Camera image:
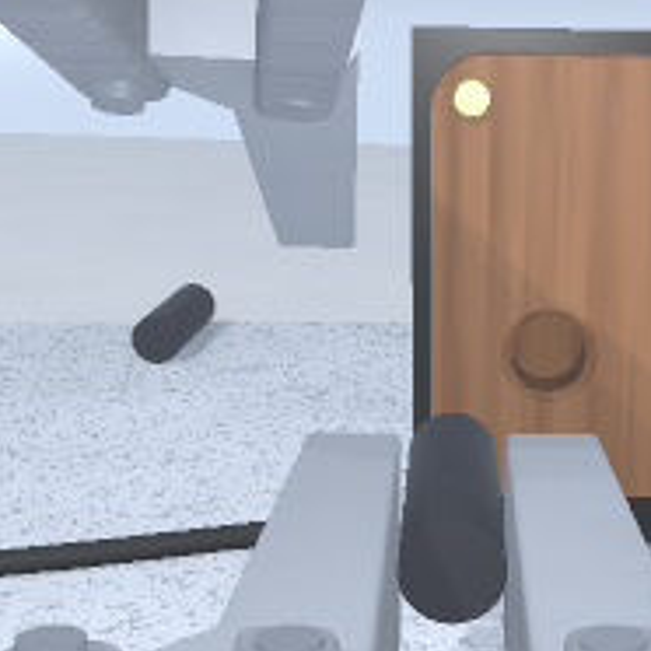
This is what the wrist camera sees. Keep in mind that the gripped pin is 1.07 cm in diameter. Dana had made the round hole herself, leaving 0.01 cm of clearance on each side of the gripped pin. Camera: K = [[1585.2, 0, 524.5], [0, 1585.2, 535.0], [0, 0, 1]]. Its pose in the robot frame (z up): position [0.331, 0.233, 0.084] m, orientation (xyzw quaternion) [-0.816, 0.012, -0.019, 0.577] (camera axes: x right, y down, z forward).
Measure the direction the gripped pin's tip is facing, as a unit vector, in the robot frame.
[0.00, 1.00, 0.00]
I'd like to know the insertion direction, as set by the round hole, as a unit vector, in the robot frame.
[0.00, 1.00, 0.00]
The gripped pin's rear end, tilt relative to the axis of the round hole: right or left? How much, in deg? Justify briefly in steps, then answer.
Tip at (452, 455)
30 mm back along its center line: (452, 538)
If it were straight, that would be at (452, 538)
The difference has a component of 0.0 px left
At about 9.72 px/mm, that's 0.0 / 9.72 = 0.0 mm
Its rear end leans asin(0.0 / 30) = 0° that way
So: 0 deg
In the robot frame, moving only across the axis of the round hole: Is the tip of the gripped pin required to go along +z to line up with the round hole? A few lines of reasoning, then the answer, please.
Move right ≈ 13.7 mm, along [1.00, 0.00, 0.02]
Move toward the bottom of the picture ≈ -3.9 mm, along [0.02, 0.00, -1.00]
z: 13.7 × 0.02 + -3.9 × -1.0 = 4.2 mm
So: yes
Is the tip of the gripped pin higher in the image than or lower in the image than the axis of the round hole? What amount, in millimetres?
lower, 3.9 mm
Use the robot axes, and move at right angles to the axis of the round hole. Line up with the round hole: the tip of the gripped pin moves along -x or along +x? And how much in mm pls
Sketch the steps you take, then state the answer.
Move right ≈ 13.7 mm, along [1.00, 0.00, 0.02]
Move toward the bottom of the picture ≈ -3.9 mm, along [0.02, 0.00, -1.00]
x: 13.7 × 1.0 + -3.9 × 0.02 = 13.6 mm
So: +x, 13.6 mm
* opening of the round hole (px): (549, 356)
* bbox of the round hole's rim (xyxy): [510, 318, 587, 393]
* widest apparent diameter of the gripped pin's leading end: 89 px
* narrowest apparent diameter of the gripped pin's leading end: 85 px
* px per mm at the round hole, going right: 7.1
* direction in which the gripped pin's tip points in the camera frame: [-0.04, -0.33, 0.94]
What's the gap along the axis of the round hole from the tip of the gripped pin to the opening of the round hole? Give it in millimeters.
Can't tell exactly from nearly end-on: probably 28 to 51 mm. A look from the side would settle it.
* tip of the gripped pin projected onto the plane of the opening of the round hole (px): (452, 383)
